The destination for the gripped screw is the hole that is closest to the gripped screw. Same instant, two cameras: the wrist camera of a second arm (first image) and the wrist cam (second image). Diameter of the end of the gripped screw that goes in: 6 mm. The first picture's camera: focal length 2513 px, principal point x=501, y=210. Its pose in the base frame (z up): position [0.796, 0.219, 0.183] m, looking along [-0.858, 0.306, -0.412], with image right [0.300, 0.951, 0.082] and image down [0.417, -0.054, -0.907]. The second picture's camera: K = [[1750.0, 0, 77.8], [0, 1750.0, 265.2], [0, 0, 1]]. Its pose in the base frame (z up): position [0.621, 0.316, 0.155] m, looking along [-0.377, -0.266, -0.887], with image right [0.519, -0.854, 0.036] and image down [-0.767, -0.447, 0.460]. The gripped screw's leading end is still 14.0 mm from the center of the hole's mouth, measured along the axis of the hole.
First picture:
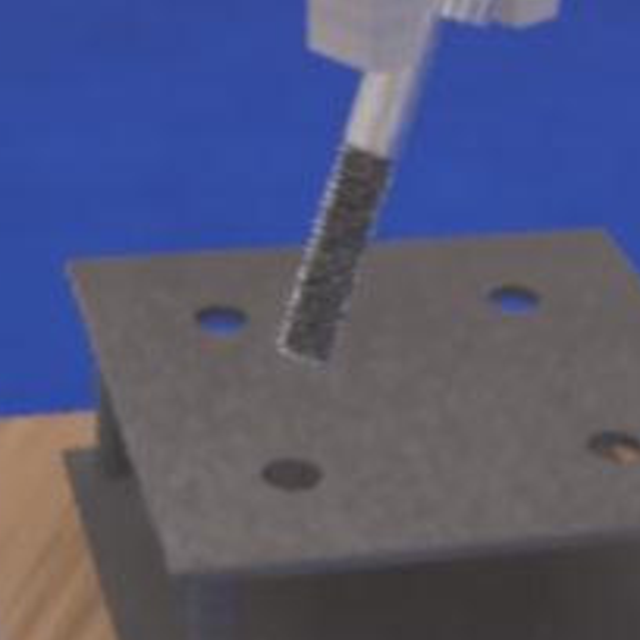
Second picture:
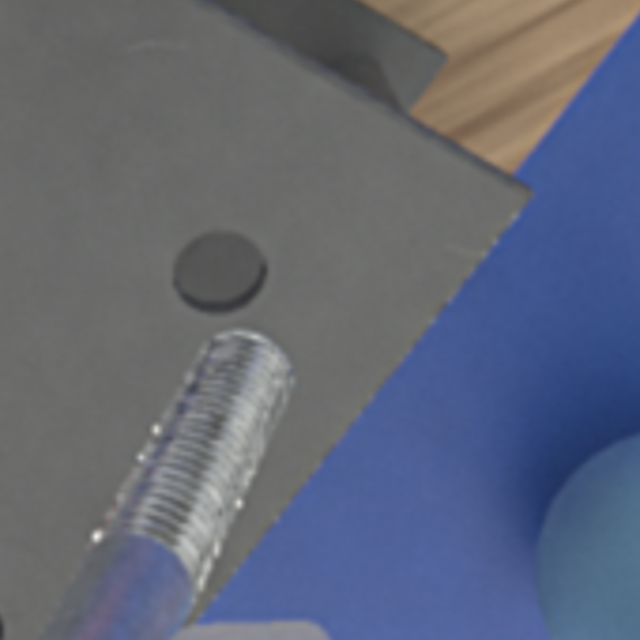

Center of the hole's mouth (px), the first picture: x=292, y=474
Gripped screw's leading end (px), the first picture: x=302, y=355
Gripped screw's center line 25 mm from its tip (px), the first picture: x=381, y=118
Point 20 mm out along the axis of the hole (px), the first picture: x=301, y=299
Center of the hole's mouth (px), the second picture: x=219, y=273
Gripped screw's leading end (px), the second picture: x=245, y=371
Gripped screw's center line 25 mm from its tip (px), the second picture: x=118, y=619
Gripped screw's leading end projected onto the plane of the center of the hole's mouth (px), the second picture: x=220, y=264
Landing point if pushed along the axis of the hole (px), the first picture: x=296, y=477

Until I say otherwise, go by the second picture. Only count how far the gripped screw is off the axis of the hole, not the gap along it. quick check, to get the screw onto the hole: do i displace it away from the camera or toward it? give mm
away from the camera, 0.6 mm

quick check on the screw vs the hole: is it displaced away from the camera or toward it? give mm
toward the camera, 0.6 mm

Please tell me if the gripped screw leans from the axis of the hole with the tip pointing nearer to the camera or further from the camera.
Further

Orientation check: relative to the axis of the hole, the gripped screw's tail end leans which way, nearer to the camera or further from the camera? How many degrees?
Nearer, 6°

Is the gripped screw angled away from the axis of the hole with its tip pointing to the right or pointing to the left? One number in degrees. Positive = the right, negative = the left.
20

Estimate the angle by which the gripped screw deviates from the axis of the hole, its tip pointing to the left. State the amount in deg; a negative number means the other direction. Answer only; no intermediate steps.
-20

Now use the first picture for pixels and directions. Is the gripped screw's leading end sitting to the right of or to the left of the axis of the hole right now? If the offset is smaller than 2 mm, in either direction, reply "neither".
neither
